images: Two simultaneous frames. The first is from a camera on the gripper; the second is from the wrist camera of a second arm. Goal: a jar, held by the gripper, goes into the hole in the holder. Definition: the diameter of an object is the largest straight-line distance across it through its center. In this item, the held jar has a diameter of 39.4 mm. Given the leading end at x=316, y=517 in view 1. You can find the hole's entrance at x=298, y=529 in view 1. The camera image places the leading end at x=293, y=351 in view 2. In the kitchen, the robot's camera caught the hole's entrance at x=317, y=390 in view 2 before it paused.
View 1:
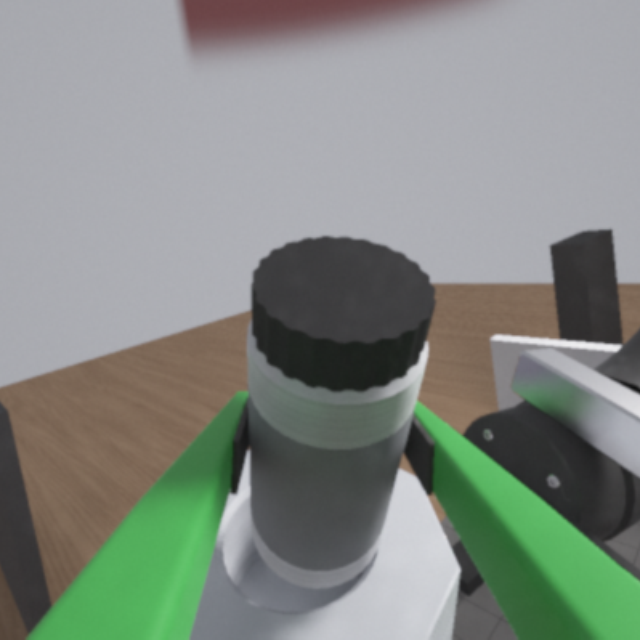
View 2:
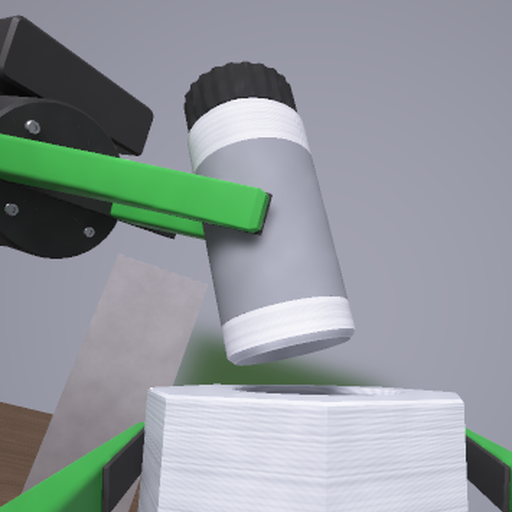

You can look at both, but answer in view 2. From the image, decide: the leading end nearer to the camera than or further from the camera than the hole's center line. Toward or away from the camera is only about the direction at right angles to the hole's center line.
Nearer
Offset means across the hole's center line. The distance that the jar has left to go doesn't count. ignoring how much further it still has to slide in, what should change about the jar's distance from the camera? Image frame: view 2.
make it farther
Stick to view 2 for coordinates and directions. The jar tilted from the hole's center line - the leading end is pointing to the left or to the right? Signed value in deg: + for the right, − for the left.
14
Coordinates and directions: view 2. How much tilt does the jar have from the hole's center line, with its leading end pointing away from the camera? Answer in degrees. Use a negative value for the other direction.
-3
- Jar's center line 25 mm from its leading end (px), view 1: x=322, y=466
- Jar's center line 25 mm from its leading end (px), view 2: x=276, y=274
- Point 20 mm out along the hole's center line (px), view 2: x=319, y=324
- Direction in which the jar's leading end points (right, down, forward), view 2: [0.22, 0.95, -0.20]
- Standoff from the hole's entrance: 11.2 mm
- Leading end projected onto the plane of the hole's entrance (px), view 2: x=292, y=389
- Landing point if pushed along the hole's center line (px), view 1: x=316, y=545
